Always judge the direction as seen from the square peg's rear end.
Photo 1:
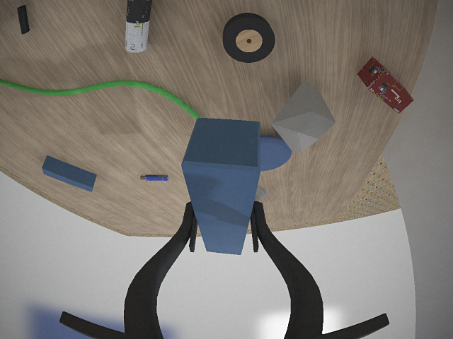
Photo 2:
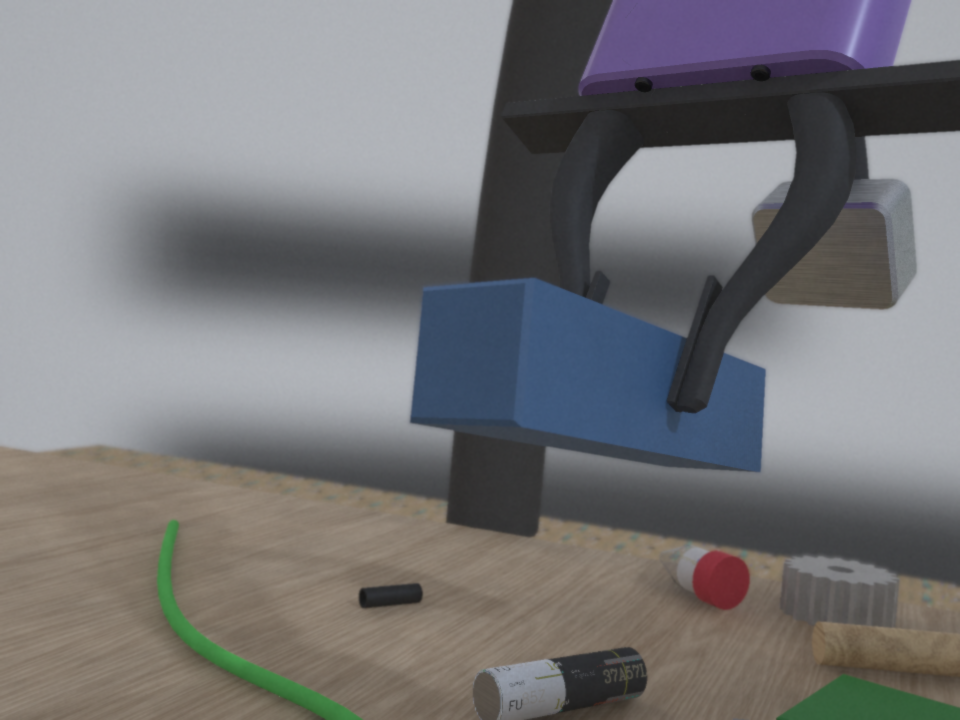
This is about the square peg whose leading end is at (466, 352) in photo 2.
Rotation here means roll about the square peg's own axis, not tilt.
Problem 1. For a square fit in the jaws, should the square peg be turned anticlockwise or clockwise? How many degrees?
Anticlockwise, 6.1°
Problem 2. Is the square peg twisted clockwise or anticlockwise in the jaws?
Clockwise
